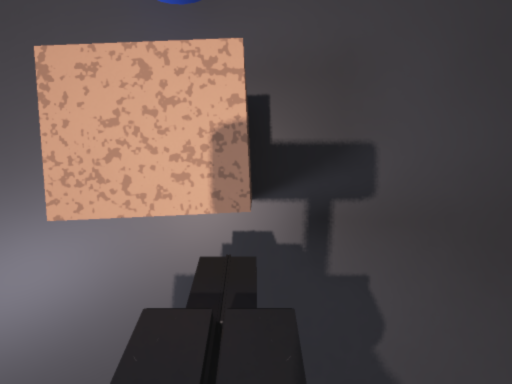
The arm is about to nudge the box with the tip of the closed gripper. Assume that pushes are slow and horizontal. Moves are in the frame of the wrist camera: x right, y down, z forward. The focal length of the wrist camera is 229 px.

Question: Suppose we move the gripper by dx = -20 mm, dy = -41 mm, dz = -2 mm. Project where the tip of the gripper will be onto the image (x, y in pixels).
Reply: [180, 172]

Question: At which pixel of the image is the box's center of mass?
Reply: [174, 145]

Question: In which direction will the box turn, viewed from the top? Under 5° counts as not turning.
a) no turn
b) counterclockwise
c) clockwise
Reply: a

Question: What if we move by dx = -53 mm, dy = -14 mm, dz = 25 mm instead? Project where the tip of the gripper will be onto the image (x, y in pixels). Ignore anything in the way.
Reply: [135, 227]
